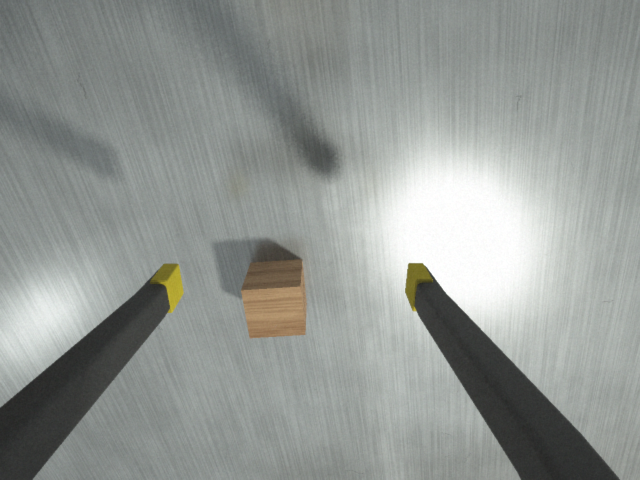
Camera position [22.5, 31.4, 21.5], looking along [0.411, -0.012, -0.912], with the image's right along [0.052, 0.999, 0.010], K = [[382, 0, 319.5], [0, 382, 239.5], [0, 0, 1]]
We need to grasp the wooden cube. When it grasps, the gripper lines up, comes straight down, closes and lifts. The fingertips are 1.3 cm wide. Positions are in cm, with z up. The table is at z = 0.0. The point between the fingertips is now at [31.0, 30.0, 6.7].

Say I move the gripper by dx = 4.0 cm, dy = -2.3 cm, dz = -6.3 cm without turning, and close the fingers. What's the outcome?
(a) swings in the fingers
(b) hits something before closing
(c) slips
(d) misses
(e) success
e
